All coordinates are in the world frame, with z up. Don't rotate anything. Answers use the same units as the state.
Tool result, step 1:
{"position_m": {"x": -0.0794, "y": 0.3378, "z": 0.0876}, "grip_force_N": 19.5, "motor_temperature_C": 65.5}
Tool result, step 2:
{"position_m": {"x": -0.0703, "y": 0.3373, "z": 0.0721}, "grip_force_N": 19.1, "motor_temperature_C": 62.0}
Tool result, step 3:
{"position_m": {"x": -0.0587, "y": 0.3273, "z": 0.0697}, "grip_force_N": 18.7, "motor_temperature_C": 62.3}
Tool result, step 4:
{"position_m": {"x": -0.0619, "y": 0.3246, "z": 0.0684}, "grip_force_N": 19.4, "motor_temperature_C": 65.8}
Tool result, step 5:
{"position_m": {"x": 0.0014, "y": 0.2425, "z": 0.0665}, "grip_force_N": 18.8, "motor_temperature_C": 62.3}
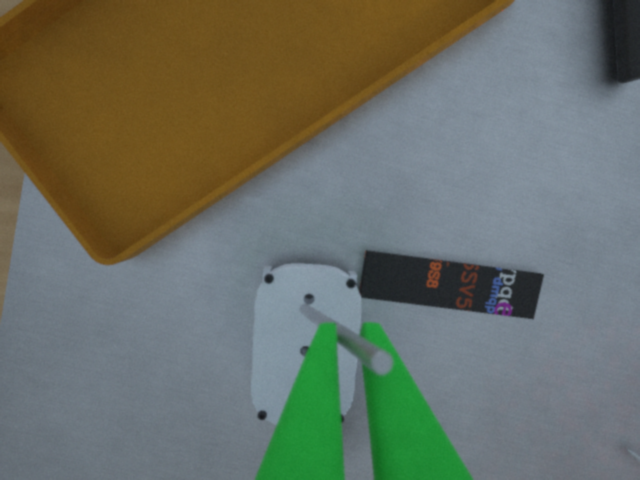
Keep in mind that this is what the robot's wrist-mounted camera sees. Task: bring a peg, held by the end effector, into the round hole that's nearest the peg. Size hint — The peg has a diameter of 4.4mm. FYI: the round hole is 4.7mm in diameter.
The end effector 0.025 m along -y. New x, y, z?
{"x": 0.0014, "y": 0.2175, "z": 0.0665}

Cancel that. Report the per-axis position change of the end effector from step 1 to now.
{"x": 0.0808, "y": -0.0953, "z": -0.0211}

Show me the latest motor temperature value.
62.3 C
